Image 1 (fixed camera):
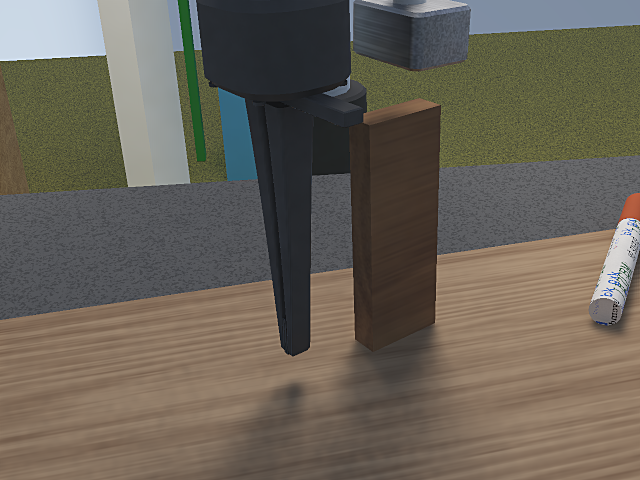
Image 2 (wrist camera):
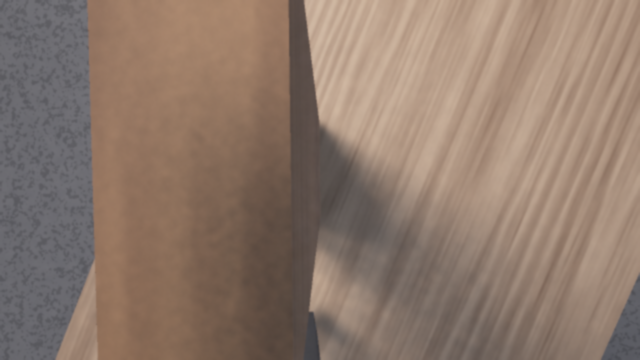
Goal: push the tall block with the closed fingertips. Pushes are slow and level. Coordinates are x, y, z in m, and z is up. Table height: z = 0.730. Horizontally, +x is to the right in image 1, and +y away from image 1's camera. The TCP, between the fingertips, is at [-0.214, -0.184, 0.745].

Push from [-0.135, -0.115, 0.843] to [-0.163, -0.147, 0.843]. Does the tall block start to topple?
Yes.

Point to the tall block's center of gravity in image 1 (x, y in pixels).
[395, 228]
